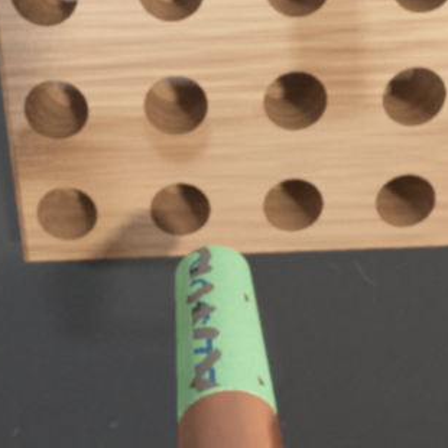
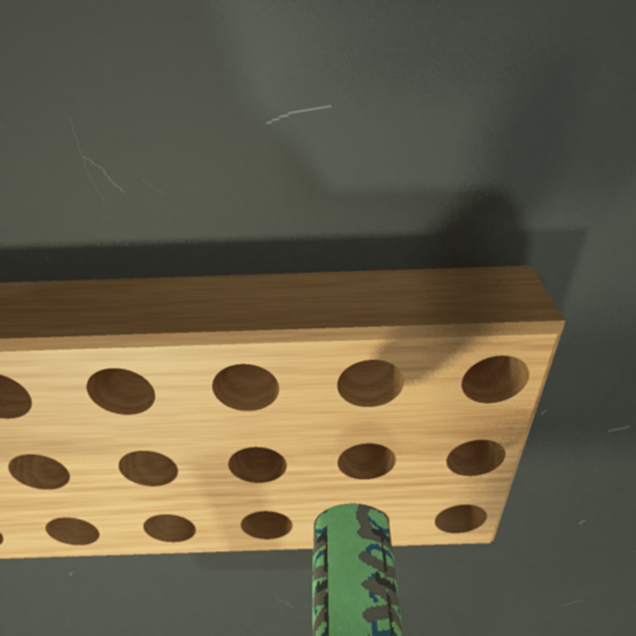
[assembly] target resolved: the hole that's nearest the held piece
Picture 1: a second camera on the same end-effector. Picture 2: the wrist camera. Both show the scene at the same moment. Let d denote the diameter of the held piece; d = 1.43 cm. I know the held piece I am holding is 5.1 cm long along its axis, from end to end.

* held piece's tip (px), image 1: (212, 274)
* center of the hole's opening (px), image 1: (180, 209)
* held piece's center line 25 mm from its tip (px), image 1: (225, 399)
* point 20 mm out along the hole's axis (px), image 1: (180, 266)
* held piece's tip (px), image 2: (351, 524)
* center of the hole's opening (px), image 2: (370, 384)
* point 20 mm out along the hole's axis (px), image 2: (380, 456)
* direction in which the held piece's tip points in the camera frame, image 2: [0.00, -0.59, 0.81]
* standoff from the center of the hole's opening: 30 mm
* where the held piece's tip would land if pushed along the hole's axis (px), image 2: (342, 404)
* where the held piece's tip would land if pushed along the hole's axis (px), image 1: (205, 186)

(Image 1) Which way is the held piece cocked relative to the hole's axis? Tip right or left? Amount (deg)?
left, 1°

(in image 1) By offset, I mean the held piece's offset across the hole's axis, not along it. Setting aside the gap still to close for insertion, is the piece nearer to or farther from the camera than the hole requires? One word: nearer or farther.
nearer

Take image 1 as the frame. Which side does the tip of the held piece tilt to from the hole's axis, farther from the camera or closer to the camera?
closer

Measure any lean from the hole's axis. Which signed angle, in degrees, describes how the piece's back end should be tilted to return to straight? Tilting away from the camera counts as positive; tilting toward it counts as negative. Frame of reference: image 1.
-2°
